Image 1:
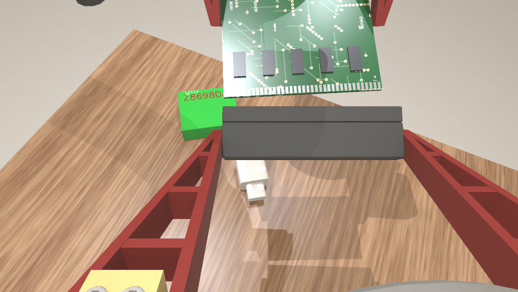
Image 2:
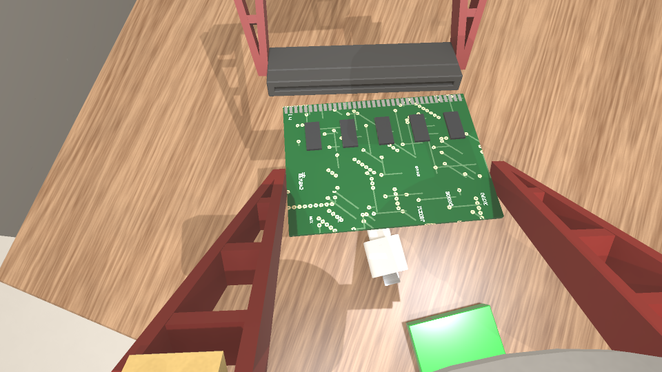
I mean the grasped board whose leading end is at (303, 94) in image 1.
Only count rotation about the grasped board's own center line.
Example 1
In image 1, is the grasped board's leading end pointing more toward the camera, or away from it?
toward
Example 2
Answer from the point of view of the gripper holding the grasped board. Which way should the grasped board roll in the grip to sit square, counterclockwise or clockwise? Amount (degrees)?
0°
